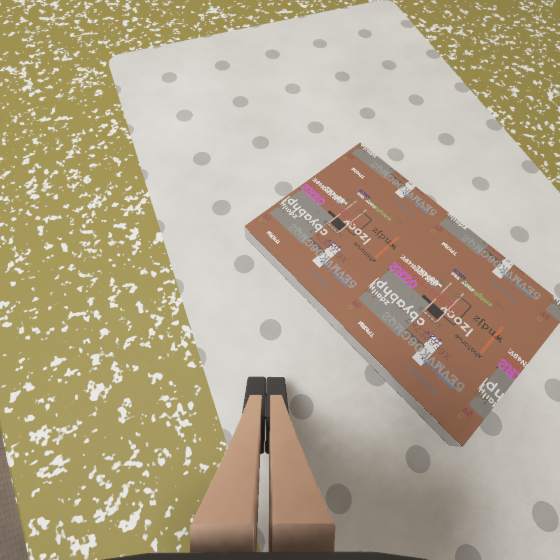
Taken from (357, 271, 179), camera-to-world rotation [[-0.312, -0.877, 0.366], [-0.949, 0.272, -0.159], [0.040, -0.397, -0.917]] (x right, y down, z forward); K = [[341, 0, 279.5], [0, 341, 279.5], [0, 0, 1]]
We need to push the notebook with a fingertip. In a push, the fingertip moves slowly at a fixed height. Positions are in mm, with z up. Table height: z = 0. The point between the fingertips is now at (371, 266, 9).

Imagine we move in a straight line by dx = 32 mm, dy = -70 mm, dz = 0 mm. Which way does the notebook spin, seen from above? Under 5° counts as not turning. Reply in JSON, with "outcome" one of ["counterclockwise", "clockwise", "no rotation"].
{"outcome": "no rotation"}
